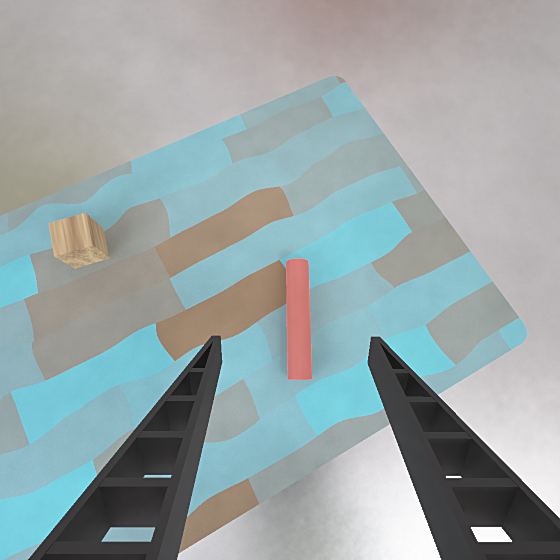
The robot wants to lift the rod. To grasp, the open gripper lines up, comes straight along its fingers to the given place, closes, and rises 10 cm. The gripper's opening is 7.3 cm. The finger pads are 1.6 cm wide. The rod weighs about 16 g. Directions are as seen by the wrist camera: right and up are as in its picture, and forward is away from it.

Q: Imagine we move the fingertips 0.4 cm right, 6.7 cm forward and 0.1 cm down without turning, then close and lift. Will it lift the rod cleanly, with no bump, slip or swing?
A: Yes.

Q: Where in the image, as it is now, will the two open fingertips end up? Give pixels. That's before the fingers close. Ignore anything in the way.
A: (244, 331) and (350, 332)

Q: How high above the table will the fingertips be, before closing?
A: 1.1 cm

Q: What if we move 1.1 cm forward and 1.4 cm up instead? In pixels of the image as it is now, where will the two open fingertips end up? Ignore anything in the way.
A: (225, 318) and (363, 319)

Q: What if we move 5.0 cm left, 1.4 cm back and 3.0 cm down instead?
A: (106, 421) and (268, 422)

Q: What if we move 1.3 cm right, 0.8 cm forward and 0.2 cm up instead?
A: (249, 342) and (390, 343)

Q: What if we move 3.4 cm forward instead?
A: (231, 337) and (354, 338)

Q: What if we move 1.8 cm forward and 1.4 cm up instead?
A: (226, 317) and (360, 318)

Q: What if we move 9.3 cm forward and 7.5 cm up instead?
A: (241, 226) and (338, 227)

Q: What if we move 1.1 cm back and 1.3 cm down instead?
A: (217, 381) and (375, 382)

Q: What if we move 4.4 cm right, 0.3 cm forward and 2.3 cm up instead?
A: (309, 302) and (454, 303)
